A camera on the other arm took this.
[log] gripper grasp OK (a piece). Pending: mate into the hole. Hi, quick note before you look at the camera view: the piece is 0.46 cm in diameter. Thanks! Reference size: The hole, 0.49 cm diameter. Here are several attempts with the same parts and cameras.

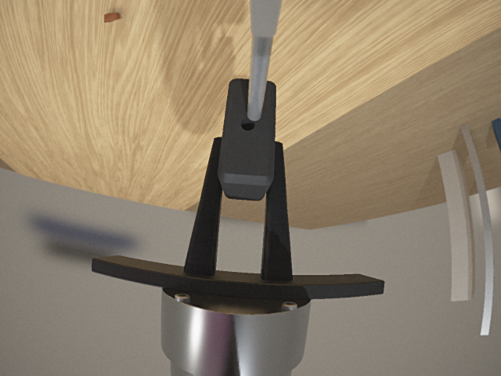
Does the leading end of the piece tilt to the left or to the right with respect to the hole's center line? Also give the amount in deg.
0°

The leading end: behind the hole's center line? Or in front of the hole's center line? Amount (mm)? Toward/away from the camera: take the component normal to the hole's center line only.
2.3 mm behind
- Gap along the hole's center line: 2.3 mm

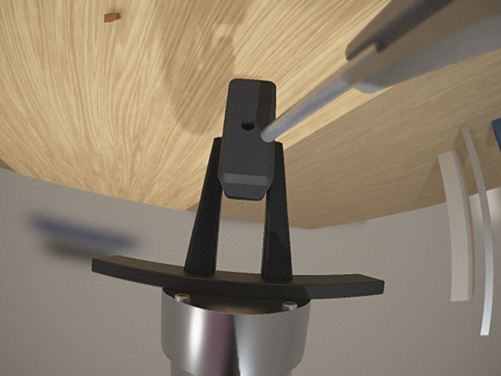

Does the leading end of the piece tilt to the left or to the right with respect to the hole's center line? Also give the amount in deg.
20° left

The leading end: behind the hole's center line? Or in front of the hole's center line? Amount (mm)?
5.6 mm in front
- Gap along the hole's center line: 4.6 mm

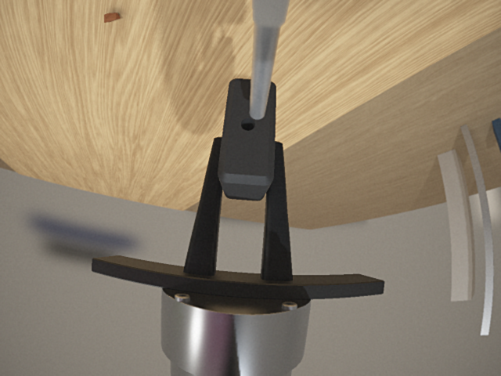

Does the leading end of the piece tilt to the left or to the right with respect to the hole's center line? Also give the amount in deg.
0°

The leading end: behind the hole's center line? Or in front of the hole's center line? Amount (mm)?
1.3 mm in front
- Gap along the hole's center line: 9.8 mm

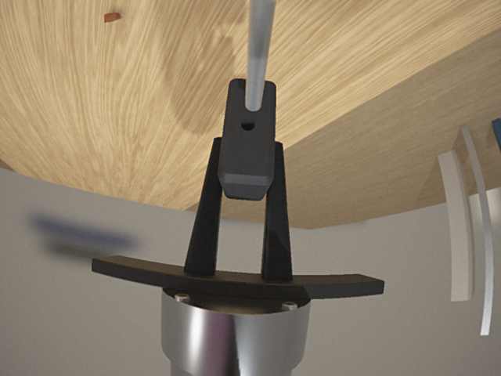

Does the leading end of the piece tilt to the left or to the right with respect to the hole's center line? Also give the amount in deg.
0°
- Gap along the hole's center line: 12.0 mm

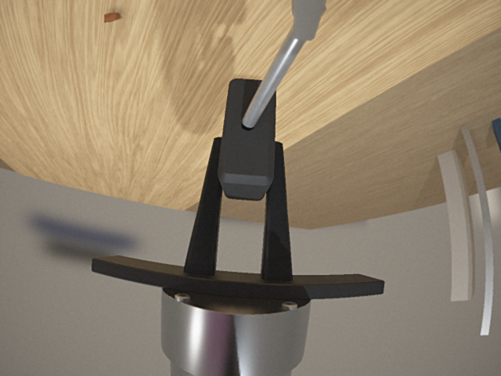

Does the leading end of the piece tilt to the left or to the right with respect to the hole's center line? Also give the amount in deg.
17° left

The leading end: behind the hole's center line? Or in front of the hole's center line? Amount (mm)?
0.0 mm
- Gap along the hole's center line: 0.8 mm

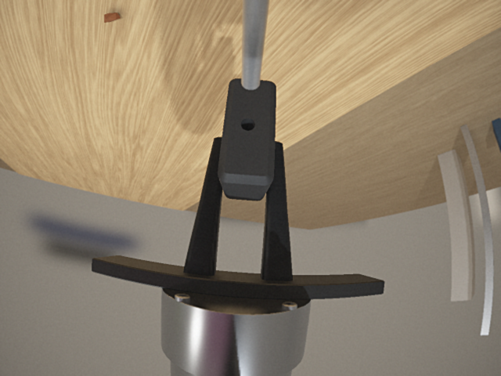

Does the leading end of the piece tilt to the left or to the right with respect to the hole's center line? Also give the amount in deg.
0°

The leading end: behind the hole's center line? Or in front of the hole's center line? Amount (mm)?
0.0 mm
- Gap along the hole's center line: 22.2 mm

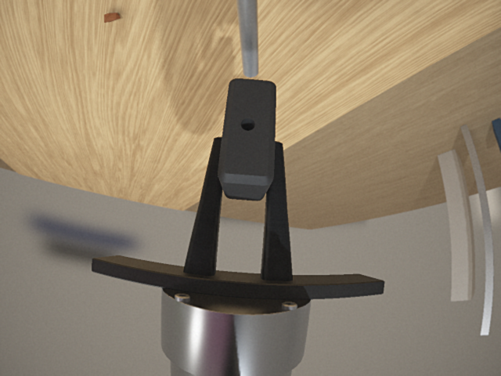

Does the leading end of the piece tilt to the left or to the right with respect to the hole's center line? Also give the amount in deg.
4° right

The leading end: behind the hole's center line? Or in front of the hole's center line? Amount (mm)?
8.1 mm behind
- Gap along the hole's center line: 17.3 mm

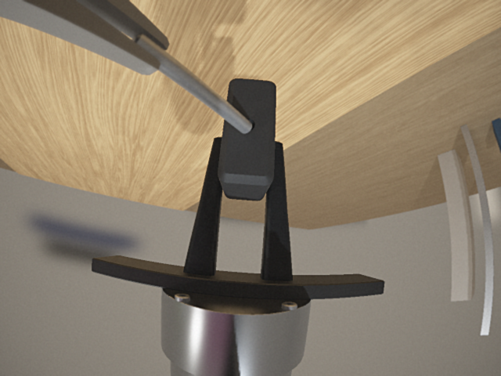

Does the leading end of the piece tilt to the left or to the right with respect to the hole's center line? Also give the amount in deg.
33° right

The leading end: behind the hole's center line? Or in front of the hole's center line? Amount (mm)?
2.0 mm in front
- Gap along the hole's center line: 1.1 mm
